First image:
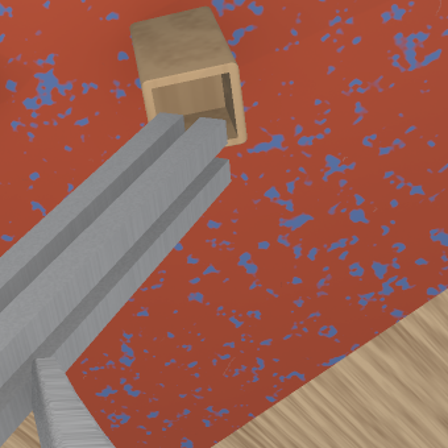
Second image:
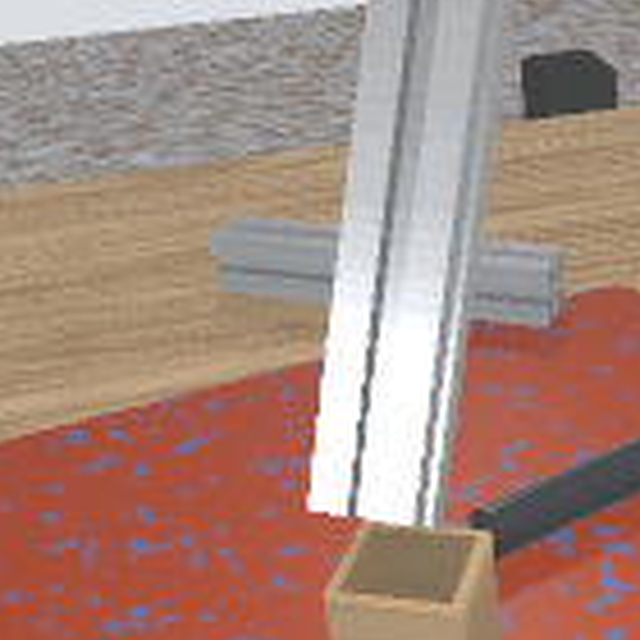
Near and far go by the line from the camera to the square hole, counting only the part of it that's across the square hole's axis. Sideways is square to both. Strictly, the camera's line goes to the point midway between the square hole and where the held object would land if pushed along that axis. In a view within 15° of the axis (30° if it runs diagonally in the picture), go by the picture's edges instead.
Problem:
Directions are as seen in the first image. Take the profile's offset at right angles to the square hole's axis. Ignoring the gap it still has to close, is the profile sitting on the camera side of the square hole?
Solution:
No

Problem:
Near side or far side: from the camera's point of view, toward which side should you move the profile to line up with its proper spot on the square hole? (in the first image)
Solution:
Near side

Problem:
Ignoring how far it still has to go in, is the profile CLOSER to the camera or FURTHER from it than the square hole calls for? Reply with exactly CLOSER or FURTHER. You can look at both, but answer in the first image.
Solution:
FURTHER

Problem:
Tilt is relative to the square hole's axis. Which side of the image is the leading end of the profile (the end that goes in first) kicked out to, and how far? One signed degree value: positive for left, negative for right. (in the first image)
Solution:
-34°

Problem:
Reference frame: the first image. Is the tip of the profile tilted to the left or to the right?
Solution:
The tip is tilted to the right.

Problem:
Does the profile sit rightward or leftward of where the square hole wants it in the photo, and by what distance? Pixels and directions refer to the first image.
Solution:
Leftward, 2.7 mm

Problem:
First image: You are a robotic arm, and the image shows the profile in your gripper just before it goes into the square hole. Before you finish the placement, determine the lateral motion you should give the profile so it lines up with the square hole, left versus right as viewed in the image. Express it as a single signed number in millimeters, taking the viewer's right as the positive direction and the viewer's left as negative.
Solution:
+2.7 mm
